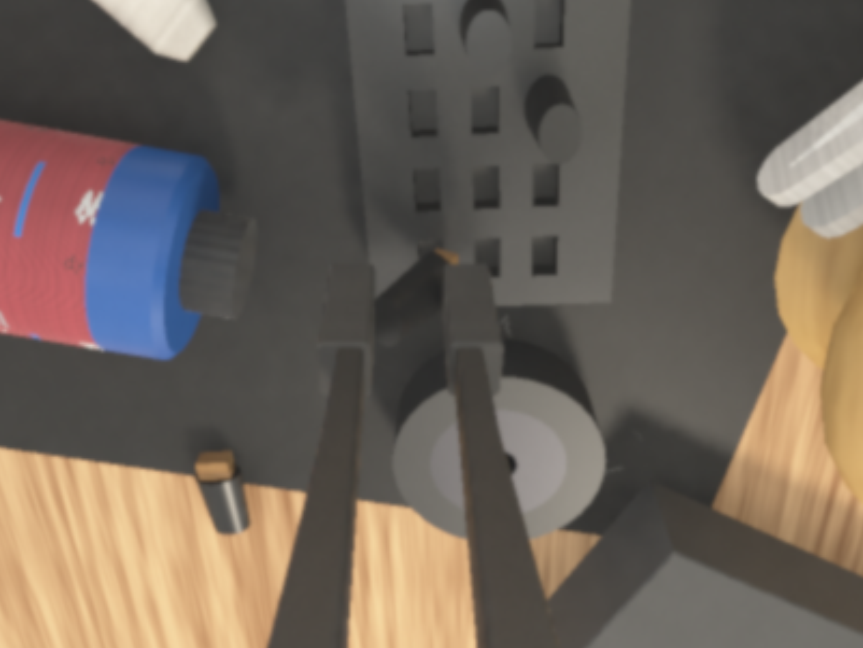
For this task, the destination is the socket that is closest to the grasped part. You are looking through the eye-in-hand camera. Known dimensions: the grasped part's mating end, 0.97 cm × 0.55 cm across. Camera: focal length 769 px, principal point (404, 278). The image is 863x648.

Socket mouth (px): (431, 260)
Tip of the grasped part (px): (448, 269)
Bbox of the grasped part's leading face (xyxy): [438, 249, 458, 289]
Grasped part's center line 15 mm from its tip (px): (415, 297)
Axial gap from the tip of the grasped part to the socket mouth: 5 mm
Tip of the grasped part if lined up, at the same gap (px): (430, 270)

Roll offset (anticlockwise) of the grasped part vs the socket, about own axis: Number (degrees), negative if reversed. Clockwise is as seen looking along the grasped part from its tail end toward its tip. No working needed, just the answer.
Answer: -4

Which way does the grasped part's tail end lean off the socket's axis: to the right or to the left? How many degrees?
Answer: 29 degrees left

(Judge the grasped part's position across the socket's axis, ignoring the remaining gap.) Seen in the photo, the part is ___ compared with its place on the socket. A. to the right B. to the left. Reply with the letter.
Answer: A

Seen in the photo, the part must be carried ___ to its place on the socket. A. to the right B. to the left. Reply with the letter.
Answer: B

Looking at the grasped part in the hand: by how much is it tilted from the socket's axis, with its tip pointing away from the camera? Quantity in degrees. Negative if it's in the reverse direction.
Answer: -2

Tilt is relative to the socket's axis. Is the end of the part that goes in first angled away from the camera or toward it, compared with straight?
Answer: toward
